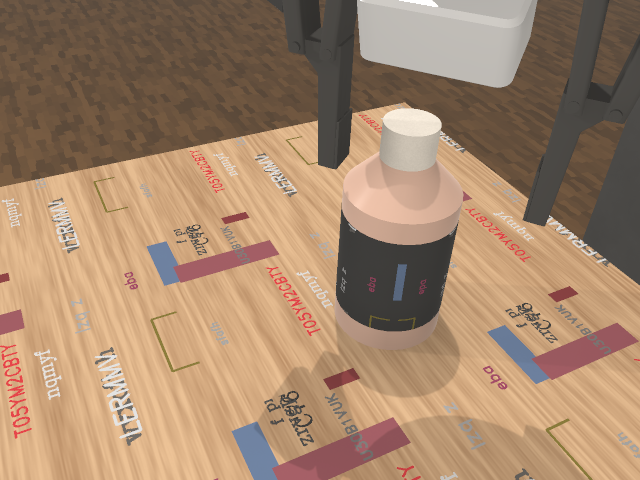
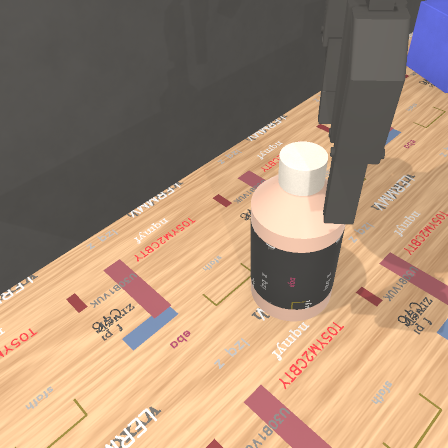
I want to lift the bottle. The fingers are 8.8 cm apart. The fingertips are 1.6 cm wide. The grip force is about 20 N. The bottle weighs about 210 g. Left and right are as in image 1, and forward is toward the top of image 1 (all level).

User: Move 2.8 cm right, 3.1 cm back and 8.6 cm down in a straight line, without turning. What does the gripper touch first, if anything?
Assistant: The bottle
